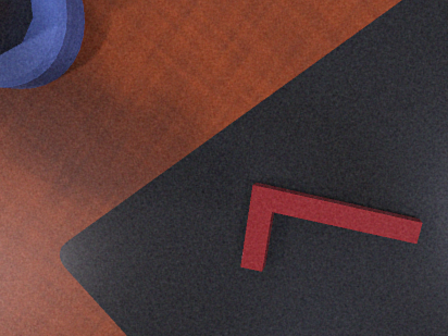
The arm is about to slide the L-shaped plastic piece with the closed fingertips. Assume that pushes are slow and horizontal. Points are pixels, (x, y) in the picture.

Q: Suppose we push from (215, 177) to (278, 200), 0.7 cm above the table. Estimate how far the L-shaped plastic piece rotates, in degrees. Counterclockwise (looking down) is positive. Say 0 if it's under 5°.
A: 0
